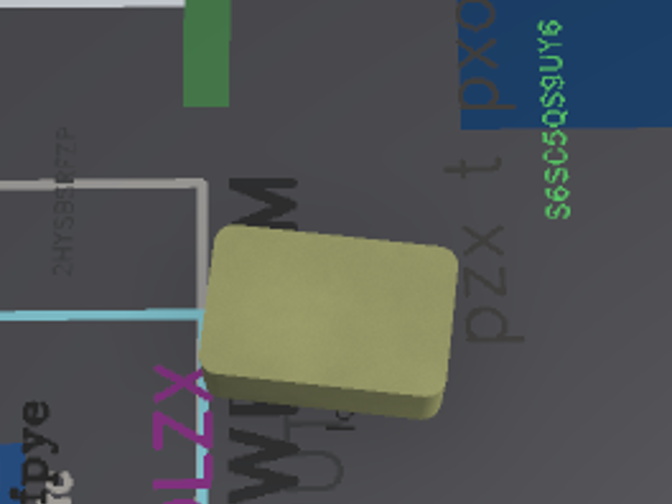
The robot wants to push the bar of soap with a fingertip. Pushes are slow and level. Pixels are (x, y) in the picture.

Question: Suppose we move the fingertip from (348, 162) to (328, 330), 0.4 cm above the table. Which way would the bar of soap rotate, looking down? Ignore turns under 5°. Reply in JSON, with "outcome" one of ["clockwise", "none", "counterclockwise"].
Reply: {"outcome": "none"}
